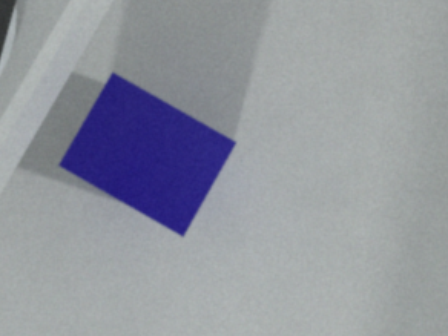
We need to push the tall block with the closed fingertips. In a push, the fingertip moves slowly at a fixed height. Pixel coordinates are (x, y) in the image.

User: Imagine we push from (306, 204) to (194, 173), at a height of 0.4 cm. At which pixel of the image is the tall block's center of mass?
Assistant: (154, 156)

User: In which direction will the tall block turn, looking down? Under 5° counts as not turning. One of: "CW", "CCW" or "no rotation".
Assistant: no rotation
